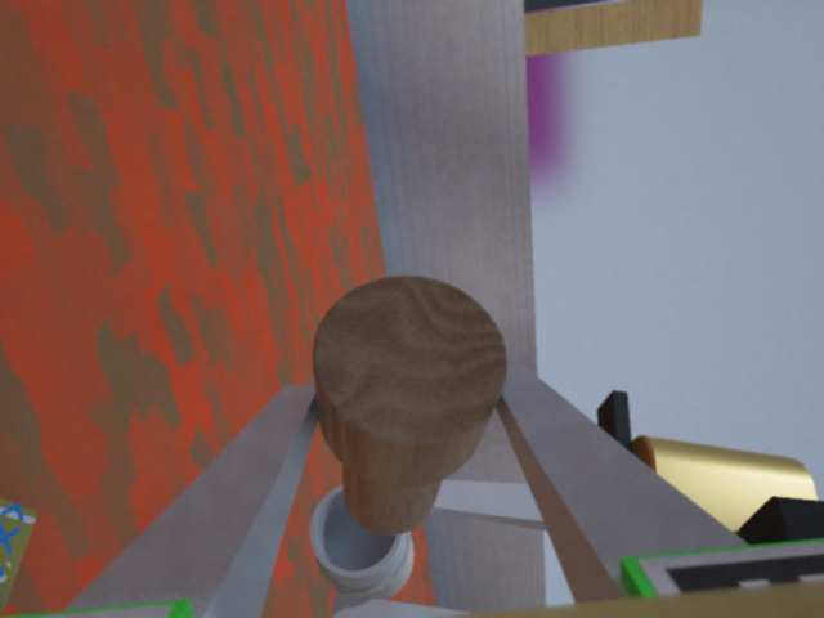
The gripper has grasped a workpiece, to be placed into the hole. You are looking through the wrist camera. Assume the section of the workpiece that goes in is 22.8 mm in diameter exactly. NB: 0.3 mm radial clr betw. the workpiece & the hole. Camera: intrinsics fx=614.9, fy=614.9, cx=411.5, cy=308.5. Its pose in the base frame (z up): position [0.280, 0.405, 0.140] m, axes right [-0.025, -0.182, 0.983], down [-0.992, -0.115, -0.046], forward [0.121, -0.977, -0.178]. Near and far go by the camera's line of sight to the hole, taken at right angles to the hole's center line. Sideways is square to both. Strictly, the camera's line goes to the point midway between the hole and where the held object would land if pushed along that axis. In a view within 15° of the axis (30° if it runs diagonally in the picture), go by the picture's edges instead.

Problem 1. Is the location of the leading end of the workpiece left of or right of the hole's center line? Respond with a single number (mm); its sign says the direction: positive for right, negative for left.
11.4

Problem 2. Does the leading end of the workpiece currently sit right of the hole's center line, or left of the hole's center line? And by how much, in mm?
11.4 mm right

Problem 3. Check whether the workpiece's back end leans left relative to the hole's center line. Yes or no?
No

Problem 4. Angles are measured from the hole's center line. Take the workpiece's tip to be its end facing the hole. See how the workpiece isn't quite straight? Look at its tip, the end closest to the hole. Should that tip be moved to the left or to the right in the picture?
Right

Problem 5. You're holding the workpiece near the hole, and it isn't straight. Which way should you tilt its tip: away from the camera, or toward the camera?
toward

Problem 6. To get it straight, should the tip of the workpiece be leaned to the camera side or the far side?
Lean it 3° to the camera side.

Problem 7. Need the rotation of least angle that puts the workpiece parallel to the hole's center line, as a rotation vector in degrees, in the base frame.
[-6, 3, 0]

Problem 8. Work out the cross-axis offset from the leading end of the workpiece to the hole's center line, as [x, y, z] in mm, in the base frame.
[-1.0, 2.2, -11.6]

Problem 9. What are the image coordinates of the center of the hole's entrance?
[356, 527]

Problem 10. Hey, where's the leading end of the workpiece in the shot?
[389, 489]

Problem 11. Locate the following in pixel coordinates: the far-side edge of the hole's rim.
[344, 489]

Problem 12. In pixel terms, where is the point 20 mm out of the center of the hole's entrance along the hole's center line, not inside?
[346, 505]

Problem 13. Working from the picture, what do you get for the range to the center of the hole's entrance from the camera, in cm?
18.6 cm

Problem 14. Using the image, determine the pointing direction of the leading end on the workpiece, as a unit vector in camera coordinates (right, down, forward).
[-0.08, 0.56, 0.82]

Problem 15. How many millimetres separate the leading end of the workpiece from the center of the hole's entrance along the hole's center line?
28.6 mm

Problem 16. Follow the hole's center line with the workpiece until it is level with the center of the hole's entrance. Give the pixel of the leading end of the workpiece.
[397, 522]

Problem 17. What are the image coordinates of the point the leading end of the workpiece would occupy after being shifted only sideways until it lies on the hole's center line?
[341, 495]

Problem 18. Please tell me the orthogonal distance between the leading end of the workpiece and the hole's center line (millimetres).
11.8
